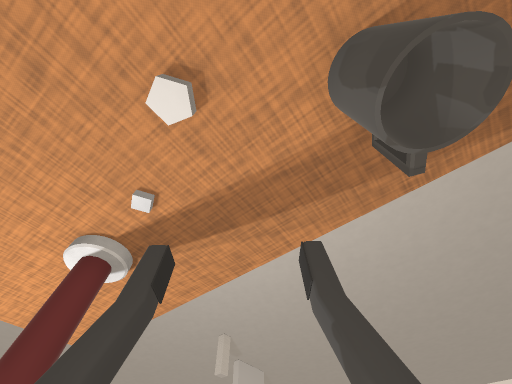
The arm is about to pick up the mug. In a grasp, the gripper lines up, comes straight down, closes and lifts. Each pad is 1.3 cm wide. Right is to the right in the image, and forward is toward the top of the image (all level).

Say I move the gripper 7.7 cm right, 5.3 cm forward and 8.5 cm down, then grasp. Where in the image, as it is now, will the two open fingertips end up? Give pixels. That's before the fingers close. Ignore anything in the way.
(308, 99) and (399, 97)

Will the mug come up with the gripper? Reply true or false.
true

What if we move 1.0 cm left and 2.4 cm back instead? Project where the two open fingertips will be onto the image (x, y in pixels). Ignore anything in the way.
(163, 285) and (276, 282)

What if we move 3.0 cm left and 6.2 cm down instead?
(156, 185) and (241, 183)

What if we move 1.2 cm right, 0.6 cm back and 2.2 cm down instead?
(206, 232) and (312, 229)
